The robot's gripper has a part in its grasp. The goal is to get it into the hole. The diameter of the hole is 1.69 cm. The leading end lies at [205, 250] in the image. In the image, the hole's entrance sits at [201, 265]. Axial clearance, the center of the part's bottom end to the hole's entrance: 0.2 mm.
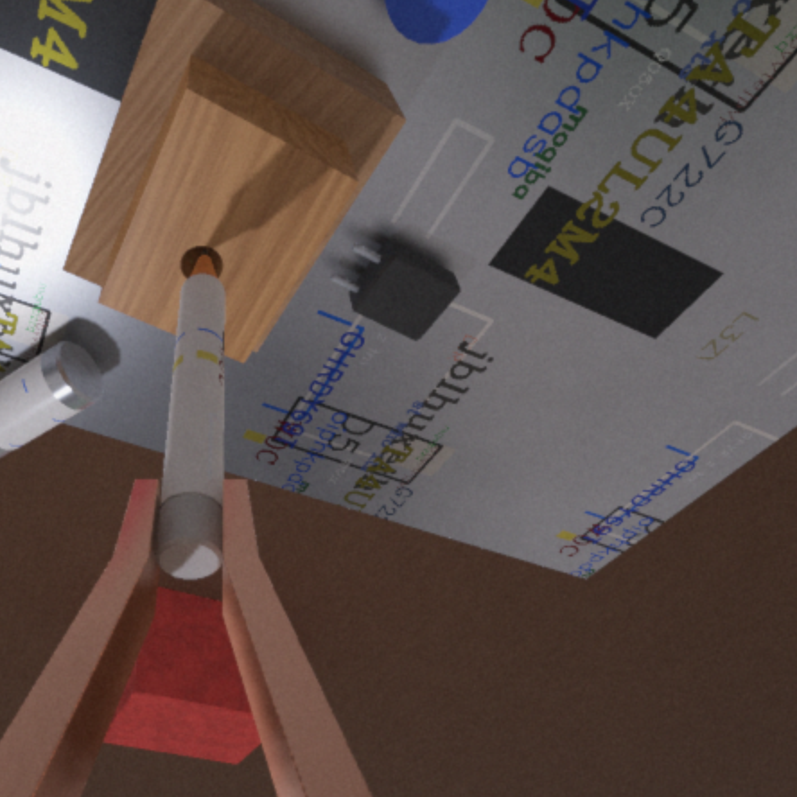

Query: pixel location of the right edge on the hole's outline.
[223, 267]
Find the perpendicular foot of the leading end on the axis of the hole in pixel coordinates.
[201, 265]
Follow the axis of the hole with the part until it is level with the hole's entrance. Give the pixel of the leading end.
[205, 250]
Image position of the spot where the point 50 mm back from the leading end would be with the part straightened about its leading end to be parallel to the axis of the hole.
[201, 322]
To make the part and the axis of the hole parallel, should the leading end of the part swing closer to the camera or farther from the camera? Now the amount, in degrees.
Farther, 0.2 degrees
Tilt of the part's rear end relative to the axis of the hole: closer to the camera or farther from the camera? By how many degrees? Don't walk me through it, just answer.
Farther, 0.2 degrees
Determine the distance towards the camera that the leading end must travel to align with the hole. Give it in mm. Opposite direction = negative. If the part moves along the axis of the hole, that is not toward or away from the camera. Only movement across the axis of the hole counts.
-6.6
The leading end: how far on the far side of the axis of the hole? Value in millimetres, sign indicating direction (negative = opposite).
-6.6
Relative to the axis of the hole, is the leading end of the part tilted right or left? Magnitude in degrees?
Right, 0.2 degrees
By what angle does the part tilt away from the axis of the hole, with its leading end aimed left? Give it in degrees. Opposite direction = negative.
-0.2
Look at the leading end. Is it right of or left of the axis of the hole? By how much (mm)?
Right, 1.0 mm
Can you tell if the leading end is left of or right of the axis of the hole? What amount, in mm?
Right, 1.0 mm
